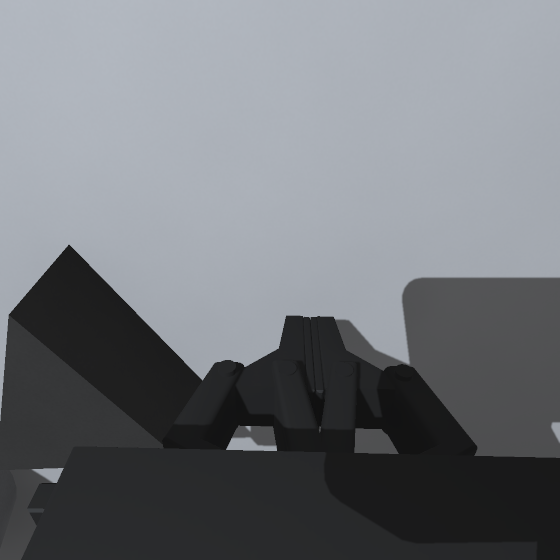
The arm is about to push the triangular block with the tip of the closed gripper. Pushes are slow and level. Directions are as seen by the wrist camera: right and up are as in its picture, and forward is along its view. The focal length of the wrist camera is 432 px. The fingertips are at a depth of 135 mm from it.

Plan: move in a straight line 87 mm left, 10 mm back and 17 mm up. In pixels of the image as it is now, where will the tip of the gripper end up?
[6, 280]

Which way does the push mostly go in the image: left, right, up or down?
left

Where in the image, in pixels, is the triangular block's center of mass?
[90, 380]

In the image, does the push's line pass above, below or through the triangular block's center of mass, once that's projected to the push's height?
Above it

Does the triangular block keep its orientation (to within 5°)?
No
